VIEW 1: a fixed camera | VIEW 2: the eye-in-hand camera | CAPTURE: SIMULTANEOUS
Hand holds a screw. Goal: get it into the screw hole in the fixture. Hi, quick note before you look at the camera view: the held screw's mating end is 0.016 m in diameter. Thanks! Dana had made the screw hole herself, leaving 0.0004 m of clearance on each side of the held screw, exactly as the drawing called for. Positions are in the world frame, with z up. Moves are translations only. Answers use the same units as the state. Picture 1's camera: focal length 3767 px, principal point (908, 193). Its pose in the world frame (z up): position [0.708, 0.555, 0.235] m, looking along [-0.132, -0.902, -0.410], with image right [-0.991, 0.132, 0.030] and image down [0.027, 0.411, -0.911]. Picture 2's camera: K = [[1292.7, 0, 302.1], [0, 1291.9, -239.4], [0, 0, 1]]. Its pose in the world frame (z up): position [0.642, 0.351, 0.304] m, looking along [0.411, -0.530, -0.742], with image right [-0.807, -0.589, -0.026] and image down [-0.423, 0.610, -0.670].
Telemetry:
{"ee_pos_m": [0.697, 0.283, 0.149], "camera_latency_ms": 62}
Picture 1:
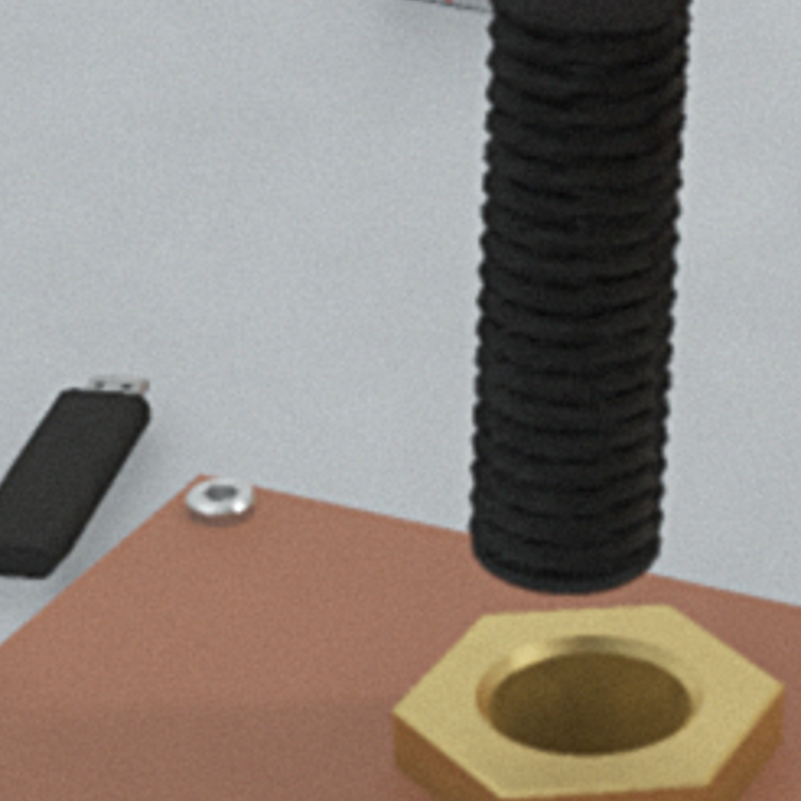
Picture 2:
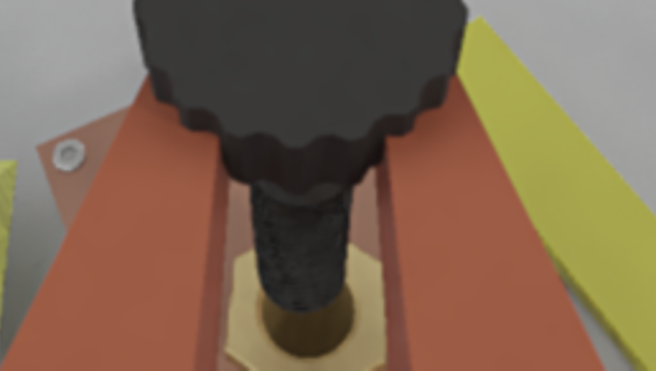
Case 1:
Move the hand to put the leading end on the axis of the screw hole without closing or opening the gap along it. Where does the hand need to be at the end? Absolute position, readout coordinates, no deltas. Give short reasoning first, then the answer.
Now at [0.697, 0.283, 0.149]
Move by [-0.002, 0.001, 0.000]
x: 0.697 - 0.002 = 0.695
y: 0.283 + 0.001 = 0.284
z: 0.149 + 0.000 = 0.149
Answer: [0.695, 0.284, 0.149]

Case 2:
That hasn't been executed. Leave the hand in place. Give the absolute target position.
[0.697, 0.283, 0.149]
